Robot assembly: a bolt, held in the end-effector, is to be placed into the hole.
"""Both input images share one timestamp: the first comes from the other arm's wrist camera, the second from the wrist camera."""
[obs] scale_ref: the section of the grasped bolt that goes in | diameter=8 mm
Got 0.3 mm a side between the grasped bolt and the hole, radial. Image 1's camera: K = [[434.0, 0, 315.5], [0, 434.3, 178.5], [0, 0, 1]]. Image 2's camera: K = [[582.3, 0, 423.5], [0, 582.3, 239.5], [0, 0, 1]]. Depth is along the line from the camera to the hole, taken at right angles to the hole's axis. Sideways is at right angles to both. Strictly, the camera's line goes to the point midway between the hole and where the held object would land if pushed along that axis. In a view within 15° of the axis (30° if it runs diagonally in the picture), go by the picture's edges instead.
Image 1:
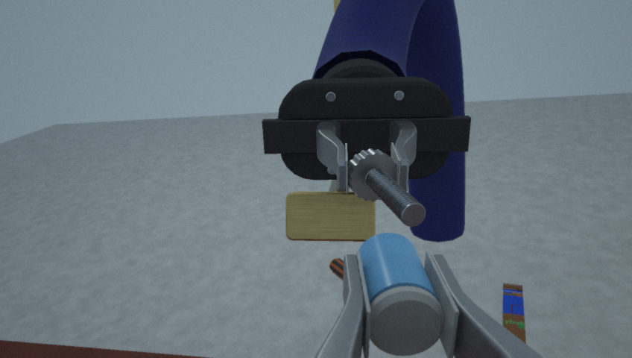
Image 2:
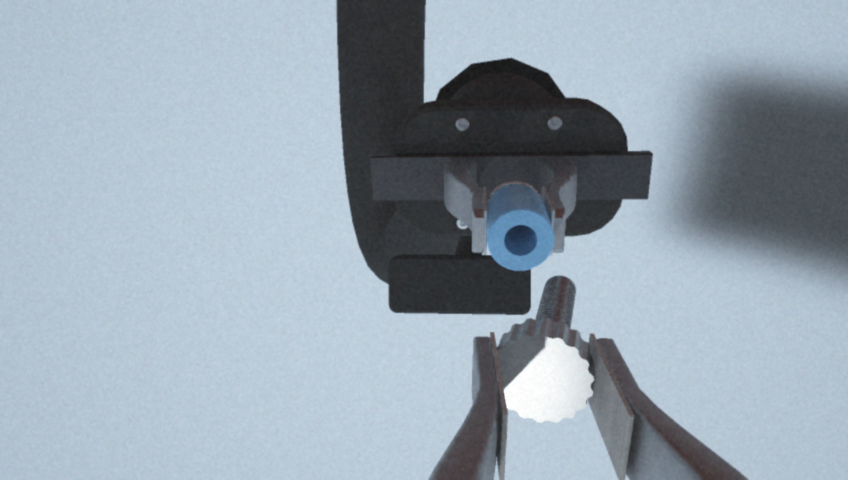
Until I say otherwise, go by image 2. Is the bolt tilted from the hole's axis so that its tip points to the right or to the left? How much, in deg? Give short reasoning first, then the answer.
Tip at (560, 289)
30 mm back along its center line: (546, 349)
If it were straight, that would be at (579, 352)
The difference has a component of 31.1 px to the left
At about 5.03 px/mm, that's 31.1 / 5.03 = 6.2 mm
Its rear end leans asin(6.2 / 30) = 12° that way, so its tip points to the right
Answer: Right, 12°
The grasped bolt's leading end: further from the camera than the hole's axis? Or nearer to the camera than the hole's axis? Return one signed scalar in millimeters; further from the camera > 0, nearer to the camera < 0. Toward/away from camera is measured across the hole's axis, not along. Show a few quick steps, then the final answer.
Tip at (560, 289), hole at (520, 240)
Gap along the axis ≈ 10.1 mm
Pushed straight in, it lands at (555, 273)
Its miss has a component of 39.7 px further from the camera
Scale that way ≈ 3.51 px/mm
Offset = 39.7 / 3.51 = 11.3 mm
Answer: 11.3
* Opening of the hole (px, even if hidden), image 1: (386, 259)
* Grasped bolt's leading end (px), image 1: (413, 215)
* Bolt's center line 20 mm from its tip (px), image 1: (389, 191)
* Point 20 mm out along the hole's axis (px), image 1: (377, 228)
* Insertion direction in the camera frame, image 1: [0.00, 0.34, -0.94]
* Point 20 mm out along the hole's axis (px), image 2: (526, 270)
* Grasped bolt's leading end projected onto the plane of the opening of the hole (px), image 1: (421, 230)
